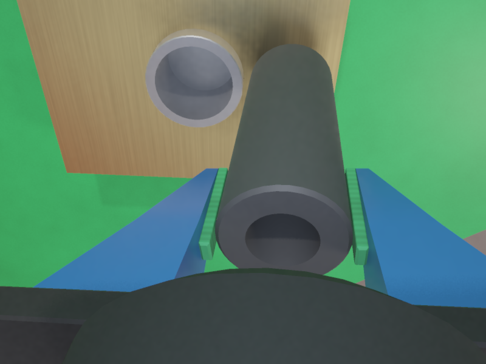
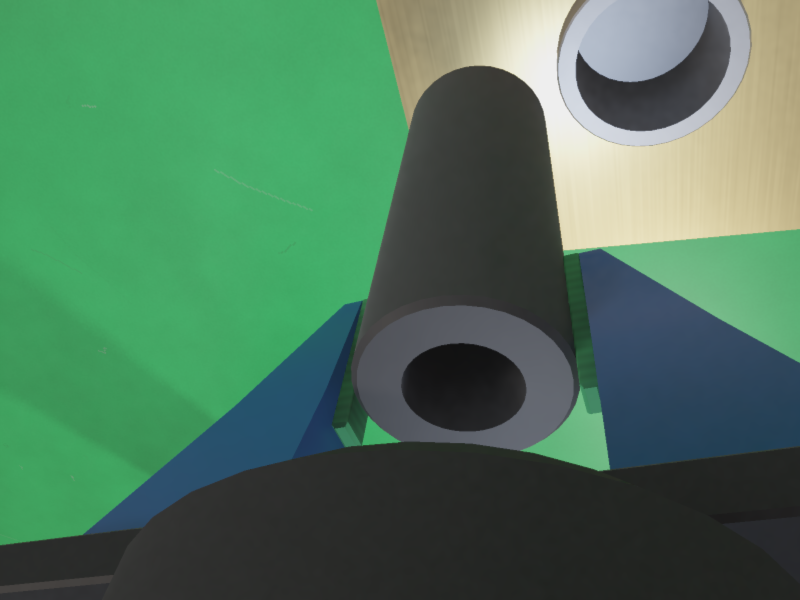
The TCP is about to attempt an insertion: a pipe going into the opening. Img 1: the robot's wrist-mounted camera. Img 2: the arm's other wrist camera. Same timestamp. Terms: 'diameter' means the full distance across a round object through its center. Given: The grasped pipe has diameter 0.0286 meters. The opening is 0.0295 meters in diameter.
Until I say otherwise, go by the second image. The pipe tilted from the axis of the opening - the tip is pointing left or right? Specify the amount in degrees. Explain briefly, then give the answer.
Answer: Tip at (477, 132)
50 mm back along its center line: (469, 268)
If it were straight, that would be at (446, 275)
The difference has a component of 23.6 px right
At about 6.36 px/mm, that's 23.6 / 6.36 = 3.7 mm
Its back end leans asin(3.7 / 50) = 4° that way, so its tip points left
Final answer: left, 4°

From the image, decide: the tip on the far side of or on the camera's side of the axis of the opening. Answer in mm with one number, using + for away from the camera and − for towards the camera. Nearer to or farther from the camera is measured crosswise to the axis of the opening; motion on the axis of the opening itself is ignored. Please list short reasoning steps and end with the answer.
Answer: The second image: tip at (477, 132), opening at (650, 63)
The first image: tip at (290, 84), opening at (193, 85)
Let g be the gap along the axis, d the offset away from the second image's camera, and s the offset to the right in the second image
s ≈ -34.8 mm
In the second image it looks 1.4 mm out along the axis: 0.38 g + 0.88 d + 0.28 s = 1.4
In the first image it looks -11.5 mm out along the axis: 0.43 g - 0.88 d + 0.2 s = -11.5
Solving: g = 8.2 mm, d = 9.1 mm
Final answer: 9.1

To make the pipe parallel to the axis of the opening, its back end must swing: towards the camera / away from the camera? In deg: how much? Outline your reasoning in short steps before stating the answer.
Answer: If it were straight, the pipe would be seen about 26° from end-on
It's seen about 24° from end-on
Its back end leans 26 - 24 = 2° towards the camera, so its tip points away from the camera
Final answer: away, 2°

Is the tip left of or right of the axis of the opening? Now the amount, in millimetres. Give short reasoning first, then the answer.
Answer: Tip at (477, 132), opening at (650, 63)
Gap along the axis ≈ 8.2 mm
Pushed straight in, it lands at (481, 115)
Its miss has a component of 169.2 px left
Scale that way ≈ 4.86 px/mm
Offset = 169.2 / 4.86 = 34.8 mm
Final answer: left, 34.8 mm

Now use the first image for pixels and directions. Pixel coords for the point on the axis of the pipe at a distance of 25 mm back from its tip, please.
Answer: (288, 119)

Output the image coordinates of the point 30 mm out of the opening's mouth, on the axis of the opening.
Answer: (181, 124)

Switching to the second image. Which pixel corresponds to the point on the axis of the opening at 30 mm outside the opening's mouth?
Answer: (667, 130)

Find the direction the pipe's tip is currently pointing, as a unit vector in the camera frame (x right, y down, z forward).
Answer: [0.11, -0.61, 0.78]

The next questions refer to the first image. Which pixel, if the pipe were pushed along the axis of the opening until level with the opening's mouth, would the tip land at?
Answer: (289, 74)
